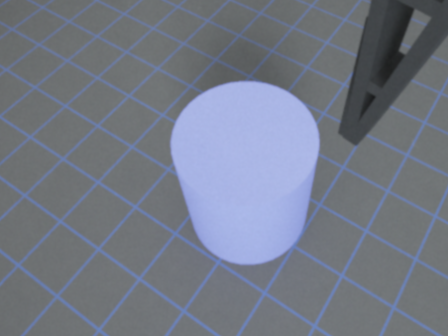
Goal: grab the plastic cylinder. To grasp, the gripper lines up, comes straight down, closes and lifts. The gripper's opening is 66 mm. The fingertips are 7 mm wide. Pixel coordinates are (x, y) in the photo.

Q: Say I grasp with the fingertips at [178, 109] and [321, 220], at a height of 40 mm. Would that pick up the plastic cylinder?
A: Yes.
